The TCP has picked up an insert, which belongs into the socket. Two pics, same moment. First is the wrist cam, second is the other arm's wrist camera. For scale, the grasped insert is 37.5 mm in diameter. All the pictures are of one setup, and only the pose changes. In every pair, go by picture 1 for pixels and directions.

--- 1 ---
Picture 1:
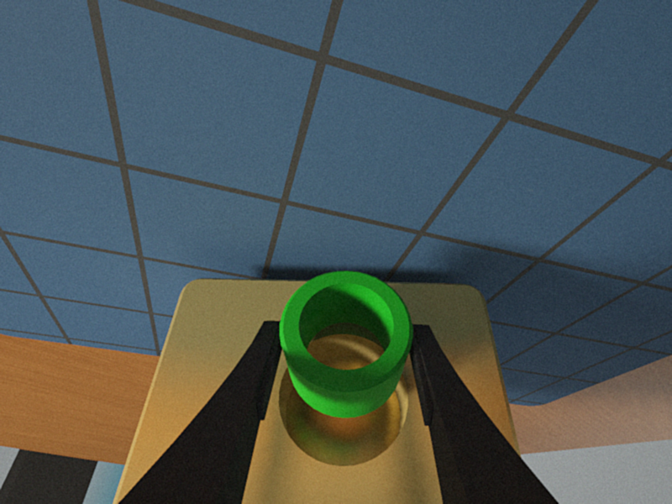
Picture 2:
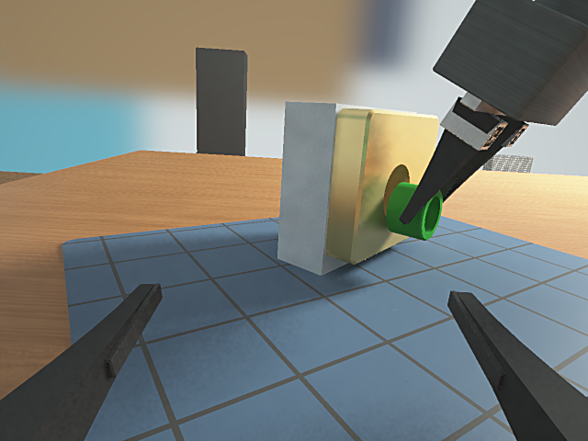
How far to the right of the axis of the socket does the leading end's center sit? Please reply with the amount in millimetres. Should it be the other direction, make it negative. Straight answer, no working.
+0.5
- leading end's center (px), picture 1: (345, 358)
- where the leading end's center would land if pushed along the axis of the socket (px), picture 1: (345, 361)
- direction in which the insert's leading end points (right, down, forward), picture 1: [0.01, 0.61, 0.79]

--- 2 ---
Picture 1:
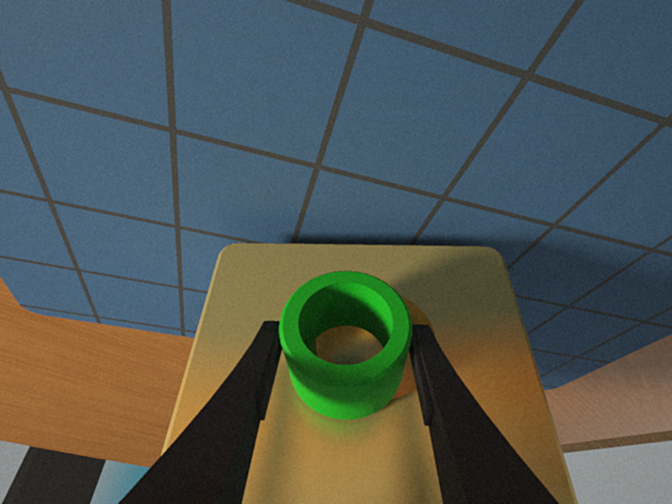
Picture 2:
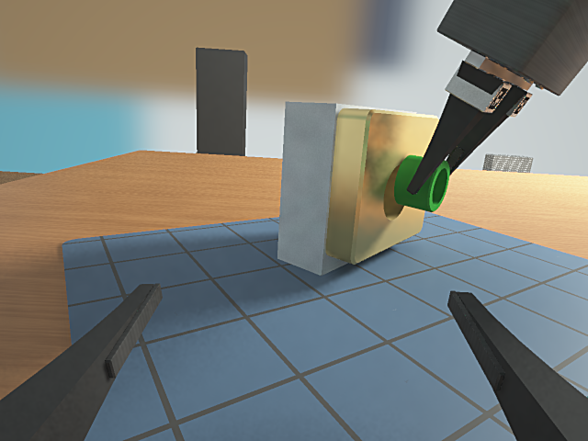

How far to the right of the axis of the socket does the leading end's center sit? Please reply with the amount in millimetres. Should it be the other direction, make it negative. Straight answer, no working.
-9.4
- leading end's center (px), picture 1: (346, 360)
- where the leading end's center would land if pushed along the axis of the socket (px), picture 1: (346, 362)
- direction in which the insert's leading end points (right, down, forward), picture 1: [0.03, 0.66, 0.75]

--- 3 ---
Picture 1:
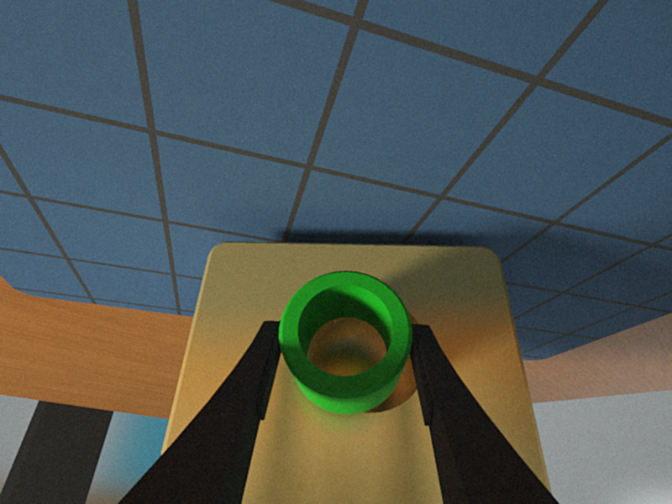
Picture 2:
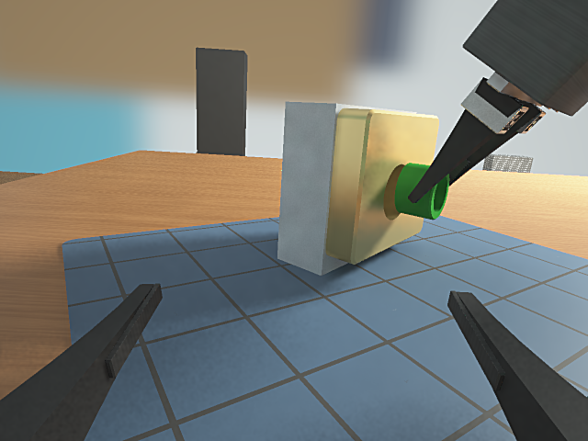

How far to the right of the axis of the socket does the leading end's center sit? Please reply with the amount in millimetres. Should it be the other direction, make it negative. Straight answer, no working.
-6.8
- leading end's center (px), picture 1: (347, 354)
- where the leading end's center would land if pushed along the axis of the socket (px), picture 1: (347, 357)
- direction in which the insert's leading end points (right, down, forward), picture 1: [0.05, 0.52, 0.85]

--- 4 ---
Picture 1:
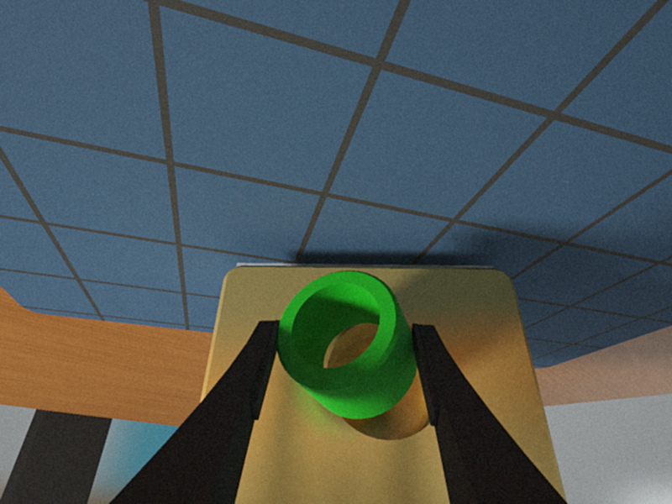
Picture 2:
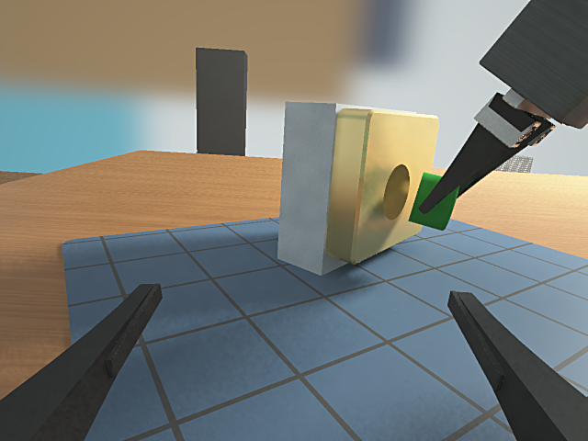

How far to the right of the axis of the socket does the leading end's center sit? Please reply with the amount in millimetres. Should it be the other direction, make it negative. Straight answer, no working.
-8.9
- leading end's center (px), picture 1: (361, 359)
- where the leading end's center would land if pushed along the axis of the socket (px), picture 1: (359, 367)
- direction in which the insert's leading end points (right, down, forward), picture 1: [0.34, 0.61, 0.72]
